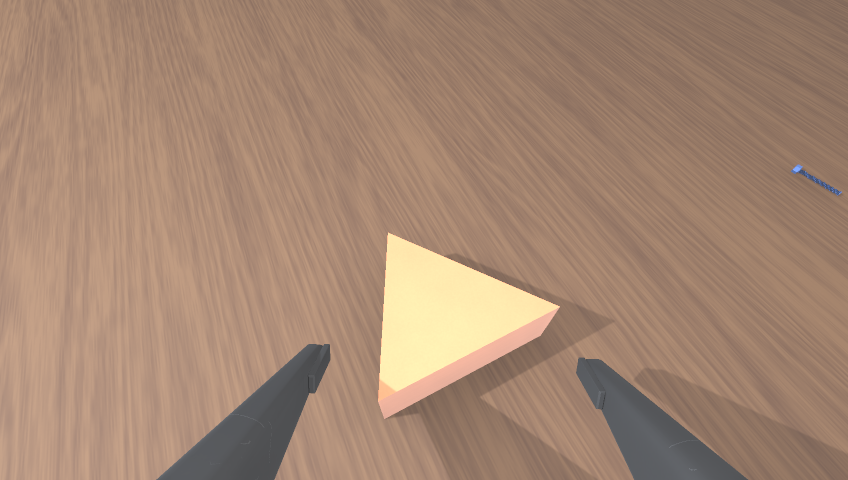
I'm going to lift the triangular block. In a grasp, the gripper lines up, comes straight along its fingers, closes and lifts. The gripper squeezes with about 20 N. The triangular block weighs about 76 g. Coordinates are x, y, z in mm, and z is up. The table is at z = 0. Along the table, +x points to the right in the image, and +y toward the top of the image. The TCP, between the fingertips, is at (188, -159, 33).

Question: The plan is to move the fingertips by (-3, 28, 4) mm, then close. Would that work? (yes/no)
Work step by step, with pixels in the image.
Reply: Open fingertips: (330, 279) and (557, 291)
Their height above the table: 38 mm
Way in: clear.
Between the pads: nothing. They close 4 mm to the side of it.
Answer: no

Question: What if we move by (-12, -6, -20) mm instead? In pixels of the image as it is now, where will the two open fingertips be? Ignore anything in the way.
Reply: (307, 381) and (533, 394)

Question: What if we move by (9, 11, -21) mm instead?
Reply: (362, 343) and (575, 354)

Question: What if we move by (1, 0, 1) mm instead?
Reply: (332, 351) and (579, 364)

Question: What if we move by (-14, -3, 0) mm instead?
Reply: (293, 359) and (541, 372)

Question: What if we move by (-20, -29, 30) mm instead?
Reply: (224, 419) and (563, 438)

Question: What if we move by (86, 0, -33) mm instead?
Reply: (538, 377) and (748, 388)
